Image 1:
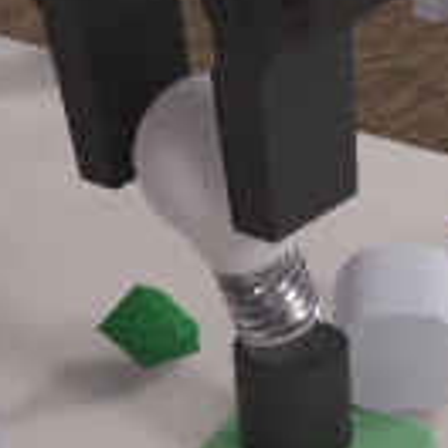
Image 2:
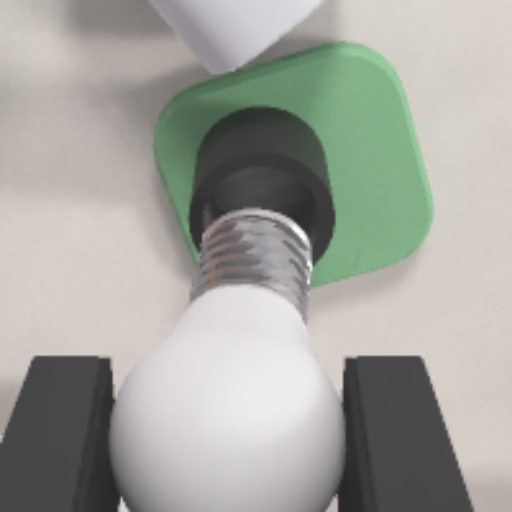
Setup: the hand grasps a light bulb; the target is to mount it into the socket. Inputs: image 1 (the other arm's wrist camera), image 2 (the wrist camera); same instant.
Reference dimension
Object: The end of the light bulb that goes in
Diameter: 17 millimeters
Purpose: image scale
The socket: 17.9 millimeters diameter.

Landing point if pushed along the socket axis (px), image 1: (280, 347)
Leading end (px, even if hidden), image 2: (257, 249)
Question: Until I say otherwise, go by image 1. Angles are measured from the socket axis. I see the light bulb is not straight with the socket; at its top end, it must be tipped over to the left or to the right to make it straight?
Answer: It must be tipped to the right.
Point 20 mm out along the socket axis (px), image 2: (262, 283)
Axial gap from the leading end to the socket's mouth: 5.5 mm
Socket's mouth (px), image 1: (290, 344)
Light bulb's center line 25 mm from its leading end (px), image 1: (237, 209)
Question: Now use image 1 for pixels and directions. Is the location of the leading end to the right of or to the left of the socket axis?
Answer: Left
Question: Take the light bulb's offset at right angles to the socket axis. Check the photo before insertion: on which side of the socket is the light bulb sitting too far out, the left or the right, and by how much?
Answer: The left, 2.0 mm
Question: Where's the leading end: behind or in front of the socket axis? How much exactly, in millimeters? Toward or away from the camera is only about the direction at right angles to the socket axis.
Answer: 1.0 mm in front
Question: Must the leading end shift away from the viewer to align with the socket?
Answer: Yes
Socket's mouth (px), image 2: (261, 221)
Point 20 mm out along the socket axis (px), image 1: (286, 247)
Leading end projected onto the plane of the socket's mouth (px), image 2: (256, 233)
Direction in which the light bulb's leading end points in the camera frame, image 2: [0.11, -0.67, 0.73]
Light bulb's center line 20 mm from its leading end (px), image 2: (241, 347)
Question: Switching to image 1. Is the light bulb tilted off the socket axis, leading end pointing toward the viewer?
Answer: No
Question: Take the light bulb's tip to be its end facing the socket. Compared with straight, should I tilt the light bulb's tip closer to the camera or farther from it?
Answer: Closer to the camera.
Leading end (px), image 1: (279, 321)
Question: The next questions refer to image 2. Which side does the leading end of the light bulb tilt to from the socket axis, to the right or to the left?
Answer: Right
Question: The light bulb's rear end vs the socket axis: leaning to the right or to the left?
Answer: Left
